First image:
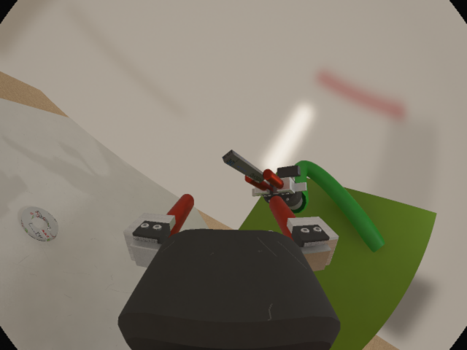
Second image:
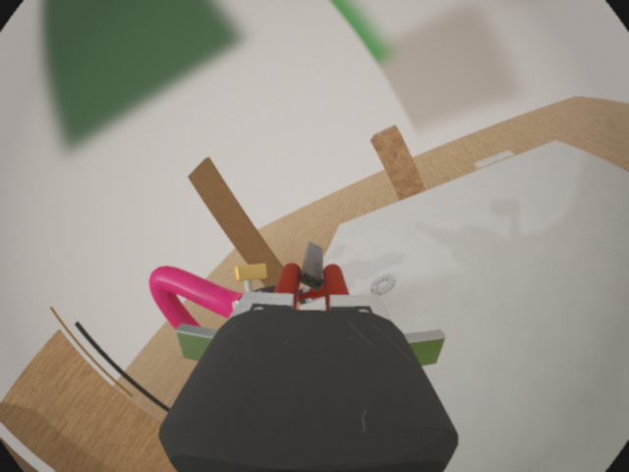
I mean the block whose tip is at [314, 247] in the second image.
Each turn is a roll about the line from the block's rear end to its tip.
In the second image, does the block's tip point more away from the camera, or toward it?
Away

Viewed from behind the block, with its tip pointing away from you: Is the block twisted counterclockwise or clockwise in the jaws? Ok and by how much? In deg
28° clockwise
